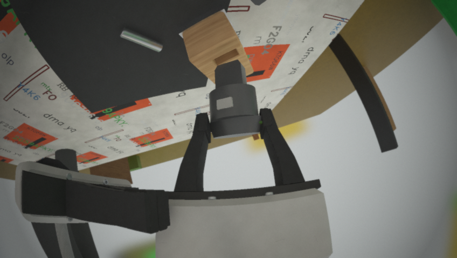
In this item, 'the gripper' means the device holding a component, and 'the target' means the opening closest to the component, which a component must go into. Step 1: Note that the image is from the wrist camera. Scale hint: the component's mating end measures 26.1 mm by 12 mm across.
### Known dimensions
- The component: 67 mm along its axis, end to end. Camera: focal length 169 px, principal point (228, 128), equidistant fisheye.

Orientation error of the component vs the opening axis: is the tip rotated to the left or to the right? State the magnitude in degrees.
Right, 15.4°

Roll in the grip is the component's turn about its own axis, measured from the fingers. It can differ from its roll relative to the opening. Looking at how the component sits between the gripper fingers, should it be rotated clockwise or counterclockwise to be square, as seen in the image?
Clockwise

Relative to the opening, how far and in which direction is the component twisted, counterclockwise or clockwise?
It's twisted 6.2° counterclockwise.

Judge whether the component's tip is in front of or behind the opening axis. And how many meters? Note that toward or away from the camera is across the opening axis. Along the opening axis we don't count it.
In front, 0.0078 m

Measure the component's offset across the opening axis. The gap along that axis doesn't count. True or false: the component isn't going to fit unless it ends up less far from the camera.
False

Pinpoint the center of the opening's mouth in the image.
(226, 57)

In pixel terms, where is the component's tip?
(229, 64)

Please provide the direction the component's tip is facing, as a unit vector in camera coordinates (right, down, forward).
[-0.07, -0.98, 0.17]

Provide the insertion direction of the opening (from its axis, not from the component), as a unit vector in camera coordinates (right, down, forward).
[-0.32, -0.92, 0.25]

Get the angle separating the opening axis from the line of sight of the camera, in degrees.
52.8°

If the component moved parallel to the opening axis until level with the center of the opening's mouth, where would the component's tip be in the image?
(224, 53)

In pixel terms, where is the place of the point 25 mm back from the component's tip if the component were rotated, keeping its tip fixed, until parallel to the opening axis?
(238, 86)
